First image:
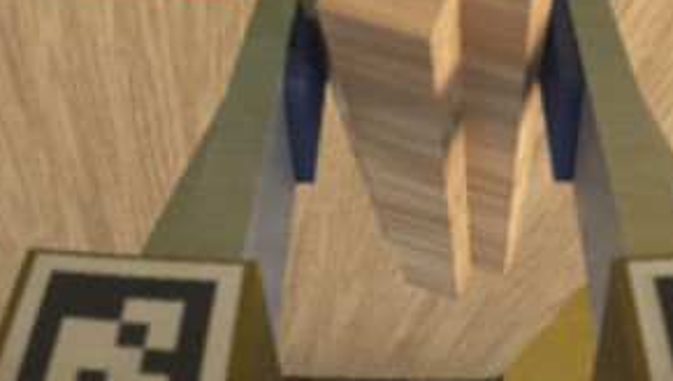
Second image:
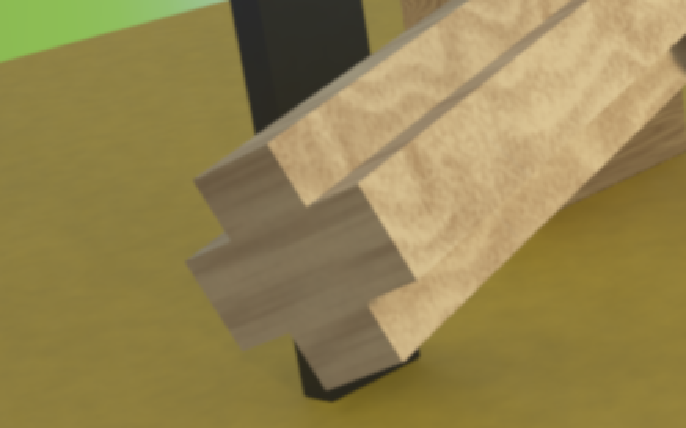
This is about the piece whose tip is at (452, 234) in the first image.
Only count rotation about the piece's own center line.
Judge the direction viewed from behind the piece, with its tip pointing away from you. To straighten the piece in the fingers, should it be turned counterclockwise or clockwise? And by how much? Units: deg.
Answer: 19.5° counterclockwise
